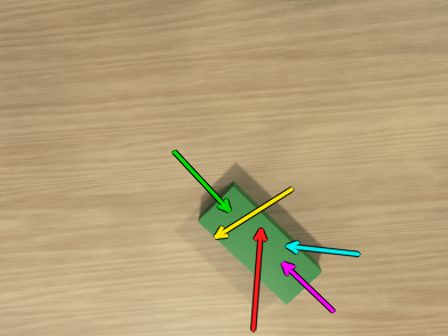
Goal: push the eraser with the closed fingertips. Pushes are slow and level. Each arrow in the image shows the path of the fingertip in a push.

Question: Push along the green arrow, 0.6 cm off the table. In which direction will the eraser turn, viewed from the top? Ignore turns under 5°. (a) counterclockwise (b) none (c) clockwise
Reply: b
